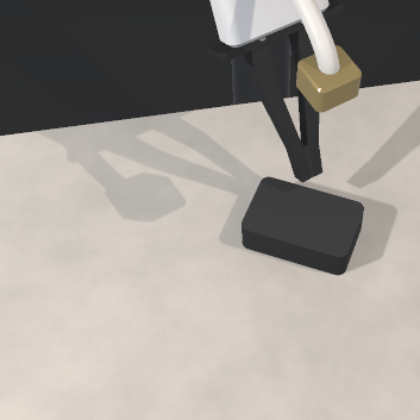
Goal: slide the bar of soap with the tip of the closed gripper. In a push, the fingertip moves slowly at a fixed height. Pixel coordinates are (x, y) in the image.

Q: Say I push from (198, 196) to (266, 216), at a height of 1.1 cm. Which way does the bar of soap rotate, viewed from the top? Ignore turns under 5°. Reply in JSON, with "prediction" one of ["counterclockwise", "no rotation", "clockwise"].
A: {"prediction": "no rotation"}
